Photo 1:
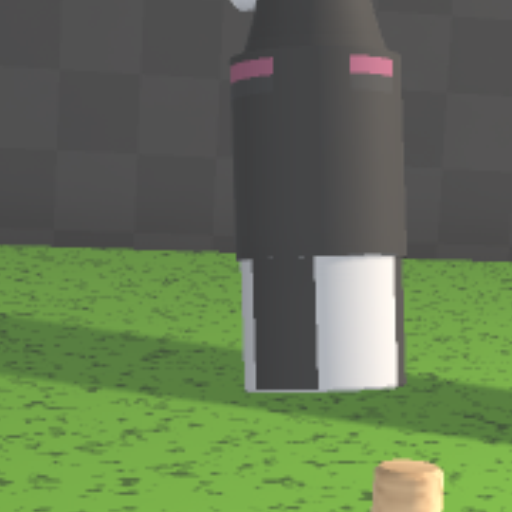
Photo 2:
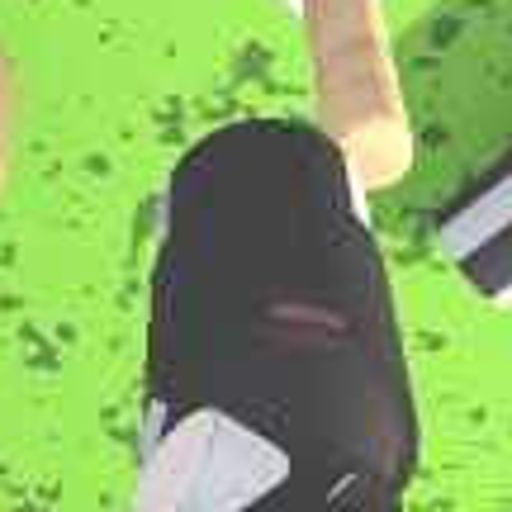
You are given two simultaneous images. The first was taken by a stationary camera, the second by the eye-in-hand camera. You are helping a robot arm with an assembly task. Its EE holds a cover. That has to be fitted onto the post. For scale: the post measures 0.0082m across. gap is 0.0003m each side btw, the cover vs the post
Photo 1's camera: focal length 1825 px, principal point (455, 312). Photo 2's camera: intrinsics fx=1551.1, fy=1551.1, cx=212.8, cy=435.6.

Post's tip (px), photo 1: (409, 466)
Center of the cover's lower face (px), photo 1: (325, 388)
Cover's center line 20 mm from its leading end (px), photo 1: (320, 213)
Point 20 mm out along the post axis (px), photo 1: (419, 296)
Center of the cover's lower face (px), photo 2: (263, 213)
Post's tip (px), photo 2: (370, 158)
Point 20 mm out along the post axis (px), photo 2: (396, 287)
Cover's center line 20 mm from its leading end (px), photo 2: (271, 322)
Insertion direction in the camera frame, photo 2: [-0.04, -0.68, 0.73]
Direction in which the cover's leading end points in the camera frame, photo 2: [0.00, -0.55, 0.83]
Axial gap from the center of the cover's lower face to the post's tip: 9.3 mm
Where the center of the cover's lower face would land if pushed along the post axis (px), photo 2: (257, 156)
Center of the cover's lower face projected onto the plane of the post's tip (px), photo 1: (321, 468)
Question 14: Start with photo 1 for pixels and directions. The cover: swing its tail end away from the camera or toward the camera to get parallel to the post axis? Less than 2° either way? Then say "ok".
Toward
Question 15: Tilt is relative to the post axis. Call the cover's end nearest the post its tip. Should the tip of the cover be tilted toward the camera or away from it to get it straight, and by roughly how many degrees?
Away from the camera, 8°
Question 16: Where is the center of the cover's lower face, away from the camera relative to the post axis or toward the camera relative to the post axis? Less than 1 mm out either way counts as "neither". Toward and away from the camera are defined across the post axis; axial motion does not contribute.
Toward
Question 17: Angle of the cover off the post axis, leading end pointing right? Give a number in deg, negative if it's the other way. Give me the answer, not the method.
5
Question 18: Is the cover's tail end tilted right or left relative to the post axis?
Left
